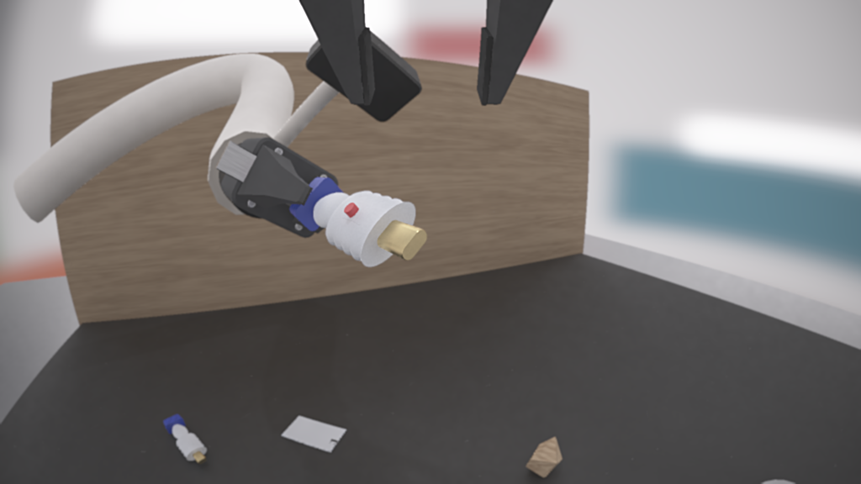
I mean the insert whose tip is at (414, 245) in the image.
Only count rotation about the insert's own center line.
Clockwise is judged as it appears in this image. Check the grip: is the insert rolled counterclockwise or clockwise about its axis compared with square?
clockwise
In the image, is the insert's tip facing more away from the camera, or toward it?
toward
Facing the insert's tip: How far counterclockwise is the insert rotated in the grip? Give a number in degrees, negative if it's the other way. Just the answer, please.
-16
